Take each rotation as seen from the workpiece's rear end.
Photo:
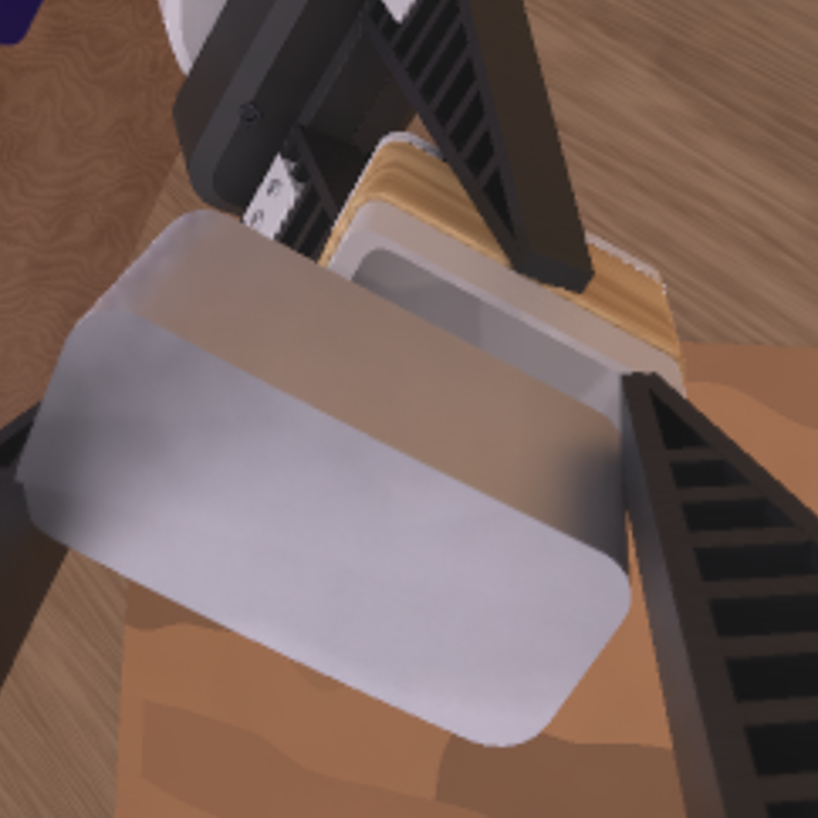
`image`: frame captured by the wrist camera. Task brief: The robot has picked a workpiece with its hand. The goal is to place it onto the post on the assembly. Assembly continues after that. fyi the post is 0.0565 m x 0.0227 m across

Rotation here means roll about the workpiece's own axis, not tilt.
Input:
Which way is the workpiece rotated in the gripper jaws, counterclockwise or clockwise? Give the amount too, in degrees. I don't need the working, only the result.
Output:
30° clockwise
